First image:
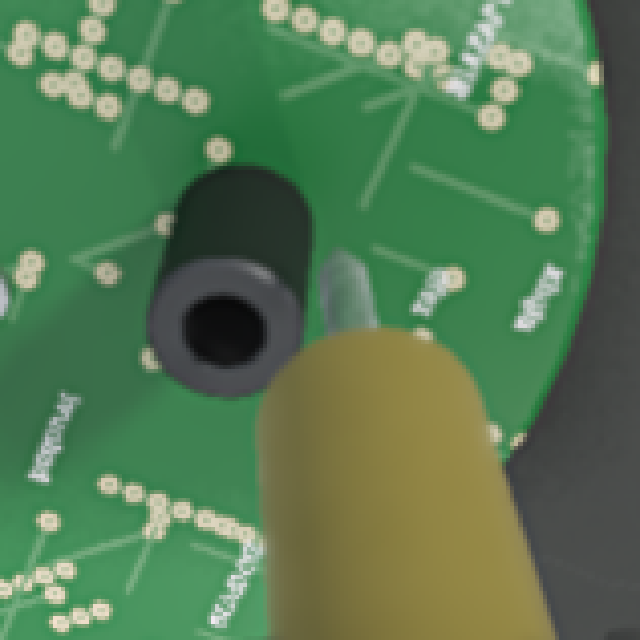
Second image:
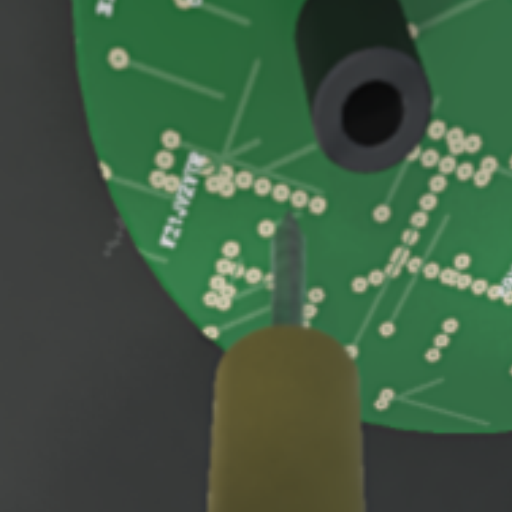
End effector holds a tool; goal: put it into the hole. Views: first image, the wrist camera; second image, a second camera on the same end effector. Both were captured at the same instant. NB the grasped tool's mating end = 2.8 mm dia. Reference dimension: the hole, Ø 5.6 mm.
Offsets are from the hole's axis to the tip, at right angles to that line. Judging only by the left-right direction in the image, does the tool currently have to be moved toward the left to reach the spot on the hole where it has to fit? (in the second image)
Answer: No

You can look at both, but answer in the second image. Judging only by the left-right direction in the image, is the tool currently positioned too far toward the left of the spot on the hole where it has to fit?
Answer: Yes

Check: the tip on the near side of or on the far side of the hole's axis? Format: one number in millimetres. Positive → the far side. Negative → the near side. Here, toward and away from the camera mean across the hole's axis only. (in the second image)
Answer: 5.0

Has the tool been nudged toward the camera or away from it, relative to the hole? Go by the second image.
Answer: Away from it

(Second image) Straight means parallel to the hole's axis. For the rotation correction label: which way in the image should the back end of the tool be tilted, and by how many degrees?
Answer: Right, 7°

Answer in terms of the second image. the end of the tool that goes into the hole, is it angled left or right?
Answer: right

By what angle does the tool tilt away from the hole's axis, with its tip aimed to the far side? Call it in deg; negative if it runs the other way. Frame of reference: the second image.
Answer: -2
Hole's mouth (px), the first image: (223, 333)
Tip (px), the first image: (337, 250)
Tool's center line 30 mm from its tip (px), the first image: (382, 500)
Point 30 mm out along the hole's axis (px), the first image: (170, 617)
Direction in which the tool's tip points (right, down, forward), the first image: [-0.02, -0.48, 0.88]
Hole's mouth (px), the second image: (373, 115)
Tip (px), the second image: (289, 211)
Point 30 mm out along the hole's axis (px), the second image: (432, 323)
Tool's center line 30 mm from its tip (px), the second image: (286, 445)
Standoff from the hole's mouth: 1.9 mm
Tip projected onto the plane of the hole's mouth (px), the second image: (287, 200)
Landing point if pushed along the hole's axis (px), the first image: (338, 236)
